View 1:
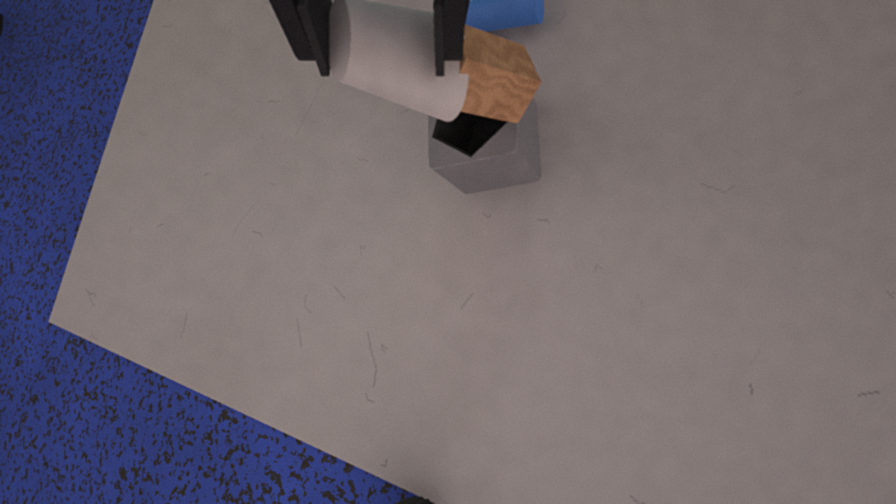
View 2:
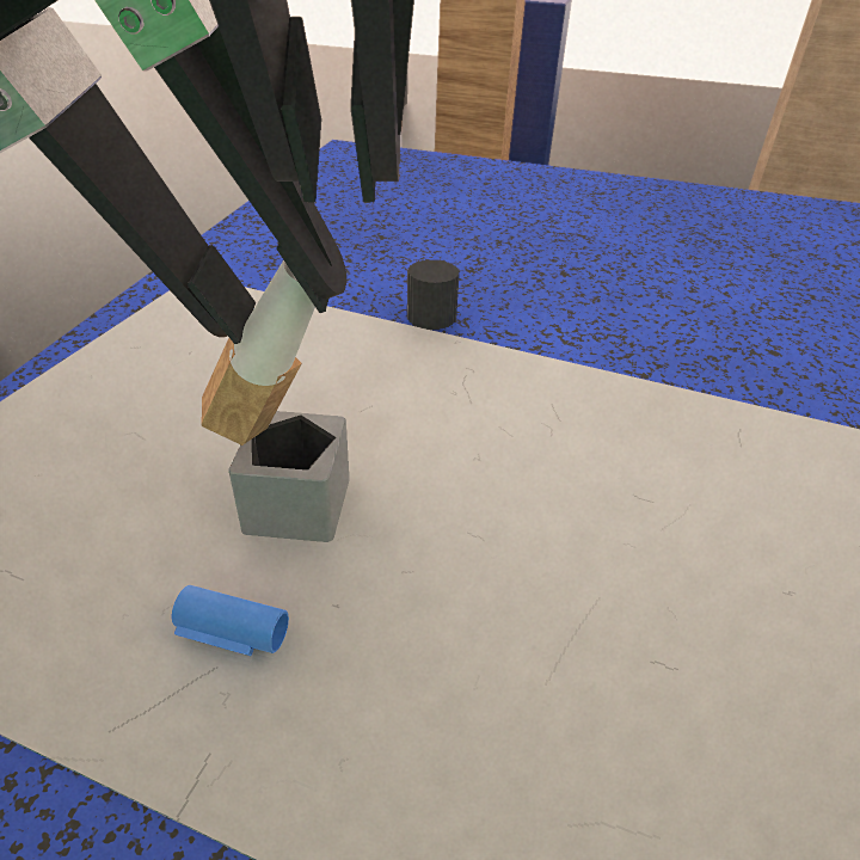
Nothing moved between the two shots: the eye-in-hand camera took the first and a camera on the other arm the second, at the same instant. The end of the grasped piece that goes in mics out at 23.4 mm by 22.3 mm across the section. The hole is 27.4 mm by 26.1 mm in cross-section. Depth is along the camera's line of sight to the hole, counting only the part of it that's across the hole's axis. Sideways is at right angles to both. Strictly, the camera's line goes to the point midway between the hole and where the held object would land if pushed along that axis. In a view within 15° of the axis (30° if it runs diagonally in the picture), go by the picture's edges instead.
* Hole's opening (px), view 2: (290, 442)
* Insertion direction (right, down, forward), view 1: [0.43, 0.20, 0.88]
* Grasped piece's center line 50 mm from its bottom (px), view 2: (292, 296)
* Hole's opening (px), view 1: (469, 115)
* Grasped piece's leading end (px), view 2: (230, 420)
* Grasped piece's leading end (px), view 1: (514, 86)
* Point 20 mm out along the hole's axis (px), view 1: (444, 86)
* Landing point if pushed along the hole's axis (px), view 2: (234, 440)

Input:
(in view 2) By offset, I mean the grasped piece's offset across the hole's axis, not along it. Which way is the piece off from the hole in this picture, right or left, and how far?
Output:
Left, 17.8 mm

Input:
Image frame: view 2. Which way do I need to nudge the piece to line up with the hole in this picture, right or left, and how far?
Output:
Right, 17.8 mm
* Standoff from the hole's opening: 8.3 mm
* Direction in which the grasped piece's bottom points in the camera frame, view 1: [0.80, 0.00, 0.60]
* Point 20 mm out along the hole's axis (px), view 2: (283, 394)

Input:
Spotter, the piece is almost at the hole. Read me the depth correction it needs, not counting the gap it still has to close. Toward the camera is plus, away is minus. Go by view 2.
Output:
+5.8 mm

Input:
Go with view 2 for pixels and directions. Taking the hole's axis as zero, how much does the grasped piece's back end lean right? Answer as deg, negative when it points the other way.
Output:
29
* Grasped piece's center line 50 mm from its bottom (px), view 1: (373, 47)
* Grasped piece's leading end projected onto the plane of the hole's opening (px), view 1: (522, 99)
